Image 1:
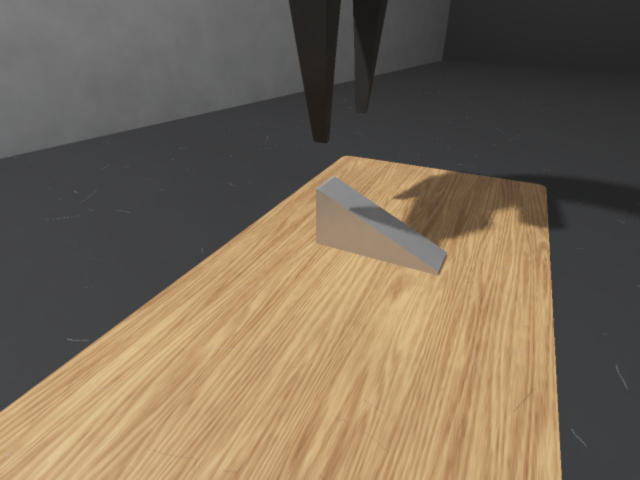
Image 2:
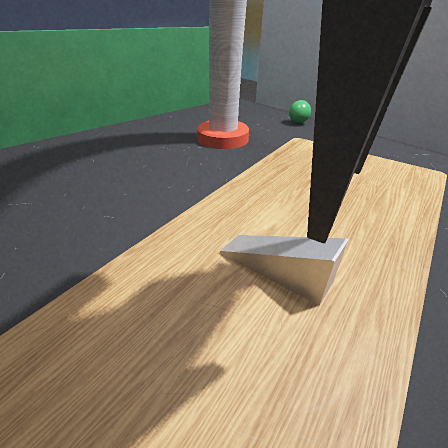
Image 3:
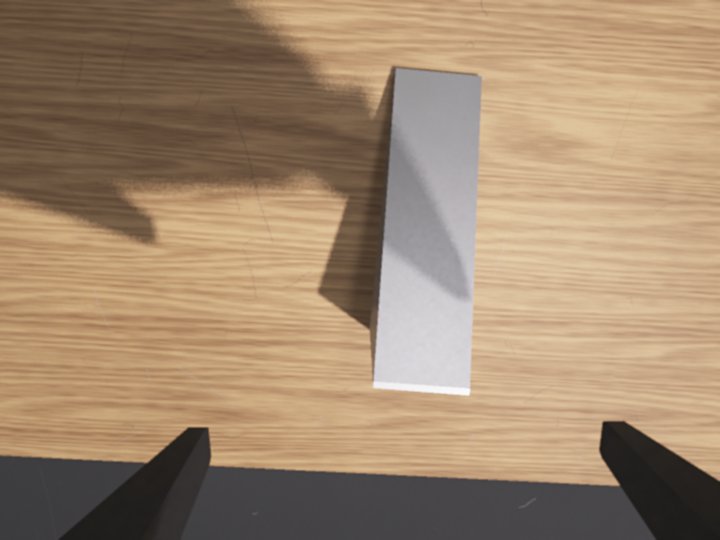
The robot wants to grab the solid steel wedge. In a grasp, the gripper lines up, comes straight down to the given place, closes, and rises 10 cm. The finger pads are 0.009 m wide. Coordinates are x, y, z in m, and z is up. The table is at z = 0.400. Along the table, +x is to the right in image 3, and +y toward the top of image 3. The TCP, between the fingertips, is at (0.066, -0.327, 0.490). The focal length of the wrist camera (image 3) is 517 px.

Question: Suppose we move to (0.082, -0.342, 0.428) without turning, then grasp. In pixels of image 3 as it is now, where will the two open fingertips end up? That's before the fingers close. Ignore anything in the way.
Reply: (307, 373) and (560, 370)

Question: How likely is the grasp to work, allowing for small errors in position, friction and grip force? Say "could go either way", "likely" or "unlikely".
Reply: could go either way
